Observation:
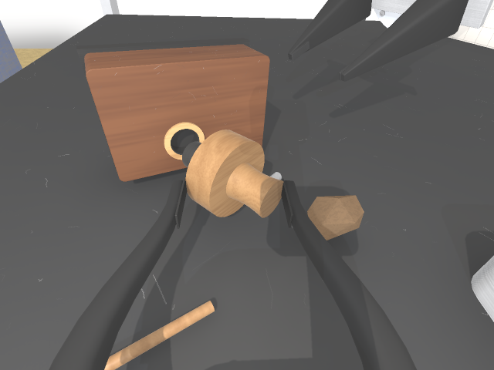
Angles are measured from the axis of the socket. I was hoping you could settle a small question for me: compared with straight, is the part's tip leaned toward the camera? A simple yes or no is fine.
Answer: Yes
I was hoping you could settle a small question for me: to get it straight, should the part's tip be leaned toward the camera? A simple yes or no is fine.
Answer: No
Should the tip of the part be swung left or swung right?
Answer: It should be swung right.
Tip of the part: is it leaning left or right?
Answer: Left.
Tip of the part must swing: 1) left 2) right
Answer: 2
